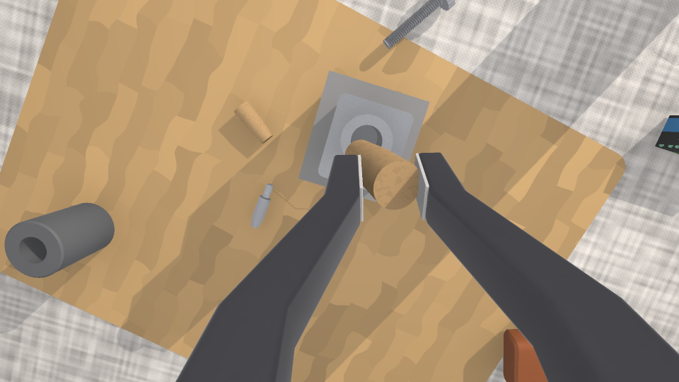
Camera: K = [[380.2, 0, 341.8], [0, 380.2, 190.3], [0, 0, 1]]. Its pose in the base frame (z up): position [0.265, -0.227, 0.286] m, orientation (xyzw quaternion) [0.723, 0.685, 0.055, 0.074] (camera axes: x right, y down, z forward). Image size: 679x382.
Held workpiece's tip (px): (359, 154)
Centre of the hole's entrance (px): (366, 140)
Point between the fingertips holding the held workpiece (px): (387, 170)
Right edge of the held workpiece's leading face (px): (374, 153)
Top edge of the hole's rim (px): (366, 124)
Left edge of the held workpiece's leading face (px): (344, 156)
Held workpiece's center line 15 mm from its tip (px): (376, 168)
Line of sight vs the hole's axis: 4°
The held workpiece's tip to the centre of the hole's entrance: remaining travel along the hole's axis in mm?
Can't tell exactly when looking along the axis: about 32 to 49 mm. A side view would help.
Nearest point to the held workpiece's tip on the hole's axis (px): (371, 147)
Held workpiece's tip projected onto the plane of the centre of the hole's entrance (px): (357, 146)
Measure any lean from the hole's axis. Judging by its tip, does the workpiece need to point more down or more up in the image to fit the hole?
down
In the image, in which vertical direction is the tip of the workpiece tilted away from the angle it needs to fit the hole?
Up
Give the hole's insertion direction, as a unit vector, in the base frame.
[0.00, 0.00, -1.00]
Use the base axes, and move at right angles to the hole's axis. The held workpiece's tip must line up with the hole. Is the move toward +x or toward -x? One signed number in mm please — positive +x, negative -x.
-2.2
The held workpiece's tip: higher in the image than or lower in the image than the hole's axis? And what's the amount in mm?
Lower, 2.4 mm
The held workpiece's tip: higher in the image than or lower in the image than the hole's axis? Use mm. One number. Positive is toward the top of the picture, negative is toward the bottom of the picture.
-2.4
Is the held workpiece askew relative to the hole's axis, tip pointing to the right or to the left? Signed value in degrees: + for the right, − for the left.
-18
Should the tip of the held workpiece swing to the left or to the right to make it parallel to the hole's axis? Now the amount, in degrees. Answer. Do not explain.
Right, 18°
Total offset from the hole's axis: 4.5 mm
